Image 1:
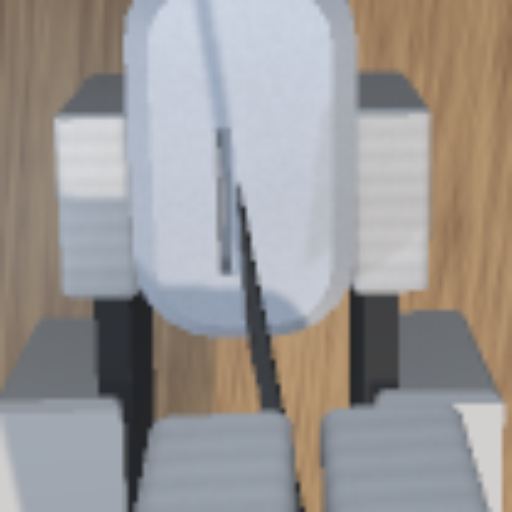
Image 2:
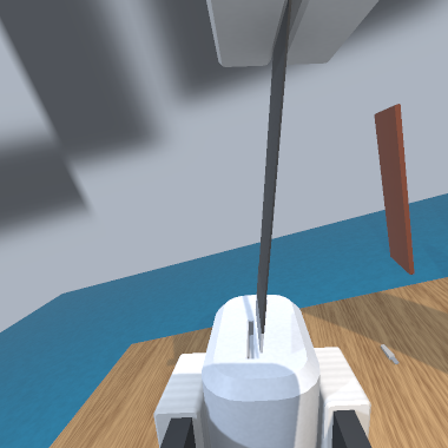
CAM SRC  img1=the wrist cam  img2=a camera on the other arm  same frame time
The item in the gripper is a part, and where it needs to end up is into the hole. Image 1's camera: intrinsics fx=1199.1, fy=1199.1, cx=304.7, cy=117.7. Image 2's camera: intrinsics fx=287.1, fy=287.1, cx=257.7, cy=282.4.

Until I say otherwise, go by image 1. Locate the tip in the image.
[242, 251]

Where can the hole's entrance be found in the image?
[225, 203]

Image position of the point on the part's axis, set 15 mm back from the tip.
[257, 335]

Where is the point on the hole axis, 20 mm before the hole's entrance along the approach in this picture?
[217, 289]

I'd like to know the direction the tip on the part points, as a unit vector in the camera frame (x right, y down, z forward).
[-0.13, -0.35, 0.93]

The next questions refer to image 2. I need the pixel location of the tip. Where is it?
[258, 328]

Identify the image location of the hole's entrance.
[250, 336]

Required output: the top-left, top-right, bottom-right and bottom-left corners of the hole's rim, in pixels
[248, 319], [253, 319], [253, 357], [247, 358]

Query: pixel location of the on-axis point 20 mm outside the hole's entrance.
[245, 240]

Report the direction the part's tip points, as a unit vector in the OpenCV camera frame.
[-0.06, 0.89, 0.44]

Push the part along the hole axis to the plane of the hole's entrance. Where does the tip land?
[259, 345]

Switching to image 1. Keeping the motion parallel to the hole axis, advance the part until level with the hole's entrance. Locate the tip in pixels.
[243, 236]

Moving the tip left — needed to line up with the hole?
Yes

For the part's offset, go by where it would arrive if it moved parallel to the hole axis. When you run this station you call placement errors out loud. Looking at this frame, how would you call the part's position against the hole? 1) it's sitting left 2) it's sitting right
2

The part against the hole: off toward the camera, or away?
away

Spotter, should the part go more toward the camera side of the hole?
Yes

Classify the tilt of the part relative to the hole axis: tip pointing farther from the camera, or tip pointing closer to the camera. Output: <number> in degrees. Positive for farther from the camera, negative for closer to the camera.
-5

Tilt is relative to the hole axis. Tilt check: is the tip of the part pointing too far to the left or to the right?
left

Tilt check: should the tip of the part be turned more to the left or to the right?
right

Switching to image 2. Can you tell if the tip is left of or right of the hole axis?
Right

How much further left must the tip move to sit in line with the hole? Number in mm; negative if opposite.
1.6

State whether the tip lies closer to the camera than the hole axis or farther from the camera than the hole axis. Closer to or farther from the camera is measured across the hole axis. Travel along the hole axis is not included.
Closer

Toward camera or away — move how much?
3.4 mm away from the camera.
